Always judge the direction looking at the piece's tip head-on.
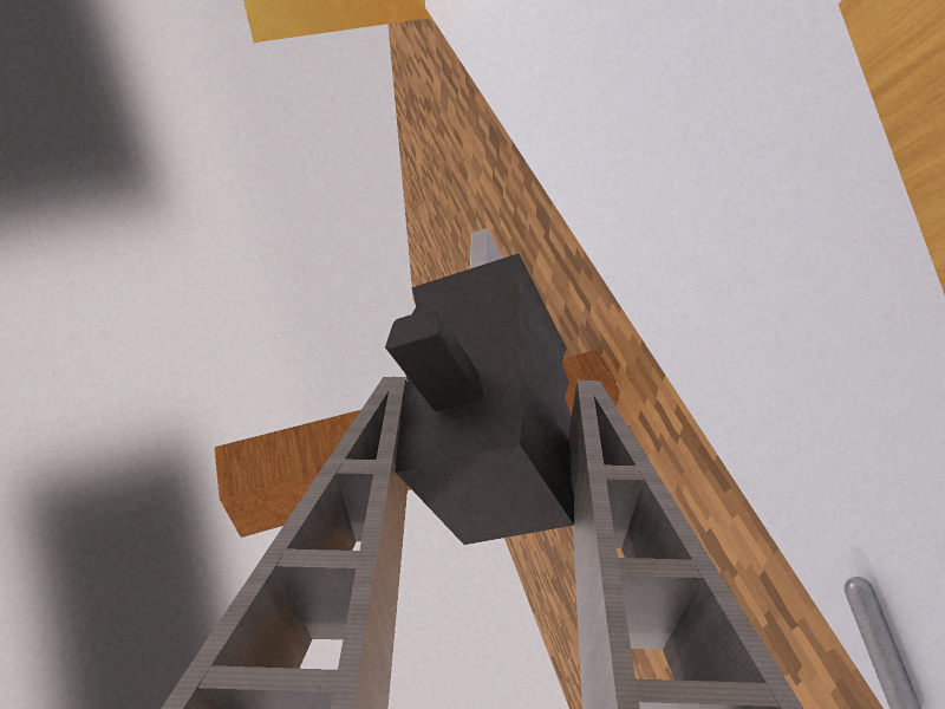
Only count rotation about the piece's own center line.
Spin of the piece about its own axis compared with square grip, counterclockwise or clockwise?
Clockwise

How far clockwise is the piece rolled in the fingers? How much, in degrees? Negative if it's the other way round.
24
